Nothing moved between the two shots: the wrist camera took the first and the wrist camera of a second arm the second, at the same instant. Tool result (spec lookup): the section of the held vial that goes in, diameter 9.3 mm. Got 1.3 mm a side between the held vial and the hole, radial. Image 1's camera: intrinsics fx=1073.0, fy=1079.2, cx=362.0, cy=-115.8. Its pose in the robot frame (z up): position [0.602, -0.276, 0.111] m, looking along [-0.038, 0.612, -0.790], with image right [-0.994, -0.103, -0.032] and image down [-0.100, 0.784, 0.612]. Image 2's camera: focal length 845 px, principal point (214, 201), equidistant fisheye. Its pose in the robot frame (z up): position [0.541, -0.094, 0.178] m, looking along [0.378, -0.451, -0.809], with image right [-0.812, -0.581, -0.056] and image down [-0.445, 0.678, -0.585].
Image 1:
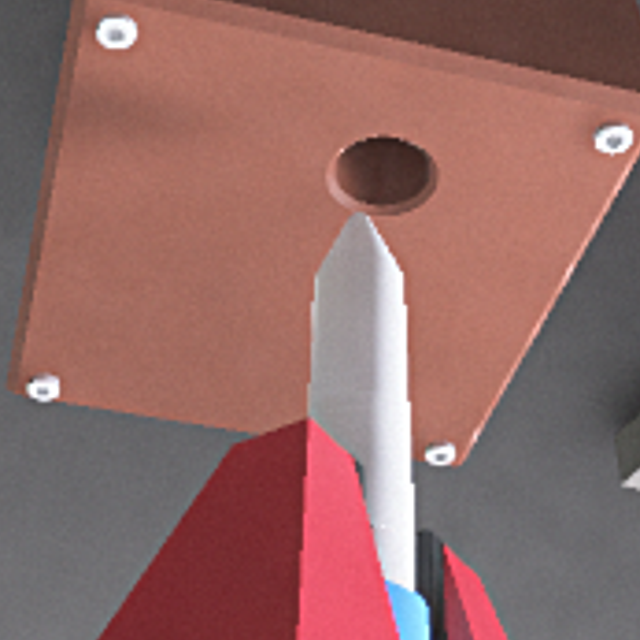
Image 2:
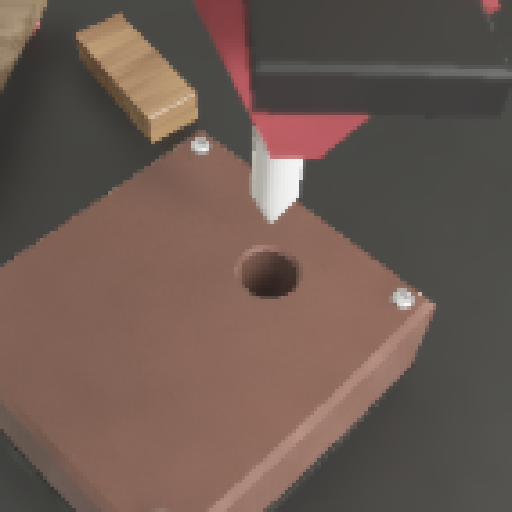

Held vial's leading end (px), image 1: (359, 219)
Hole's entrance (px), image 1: (382, 177)
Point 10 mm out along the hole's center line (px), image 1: (383, 243)
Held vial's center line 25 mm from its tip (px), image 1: (358, 436)
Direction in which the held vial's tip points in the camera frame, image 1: [0.00, -0.53, 0.85]
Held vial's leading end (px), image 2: (271, 217)
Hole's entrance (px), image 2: (268, 271)
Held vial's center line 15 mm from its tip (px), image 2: (277, 166)
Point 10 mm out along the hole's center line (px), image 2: (272, 241)
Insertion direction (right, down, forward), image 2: [-0.02, 0.65, 0.76]
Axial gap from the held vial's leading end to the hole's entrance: 10.8 mm
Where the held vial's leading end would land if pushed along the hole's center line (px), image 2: (267, 249)
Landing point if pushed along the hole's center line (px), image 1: (359, 148)
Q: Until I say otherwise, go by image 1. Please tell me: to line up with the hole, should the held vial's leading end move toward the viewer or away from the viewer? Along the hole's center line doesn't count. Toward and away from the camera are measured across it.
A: Away
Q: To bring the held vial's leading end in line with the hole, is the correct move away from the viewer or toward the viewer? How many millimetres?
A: Away, 5.0 mm
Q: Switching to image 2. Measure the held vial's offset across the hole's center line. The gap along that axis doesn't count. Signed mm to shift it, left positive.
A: -0.8 mm
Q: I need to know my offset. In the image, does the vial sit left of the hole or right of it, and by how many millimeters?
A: Left of it, 0.8 mm
